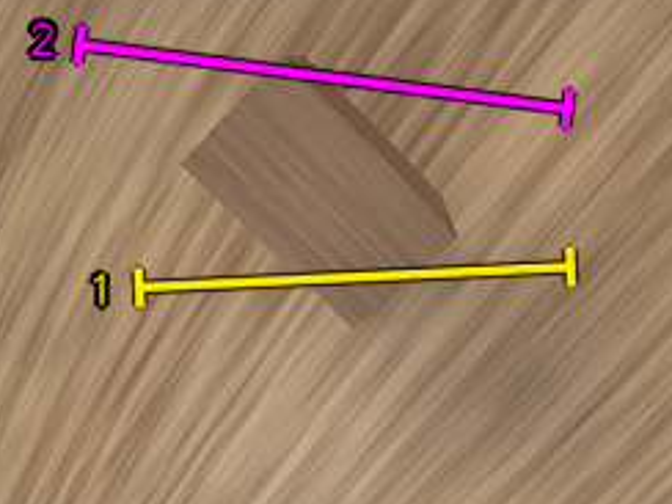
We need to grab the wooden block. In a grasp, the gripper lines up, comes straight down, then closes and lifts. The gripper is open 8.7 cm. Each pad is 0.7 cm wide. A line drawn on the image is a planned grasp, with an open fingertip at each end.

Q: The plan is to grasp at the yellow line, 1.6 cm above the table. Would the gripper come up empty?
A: Yes.
